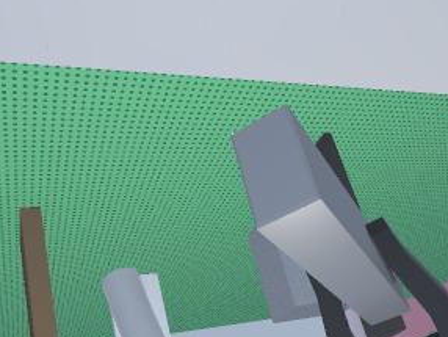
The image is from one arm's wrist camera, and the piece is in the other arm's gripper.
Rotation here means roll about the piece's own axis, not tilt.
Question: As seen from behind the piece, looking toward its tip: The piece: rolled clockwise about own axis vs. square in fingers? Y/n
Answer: No
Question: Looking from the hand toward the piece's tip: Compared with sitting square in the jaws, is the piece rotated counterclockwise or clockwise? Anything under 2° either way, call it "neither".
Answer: Counterclockwise
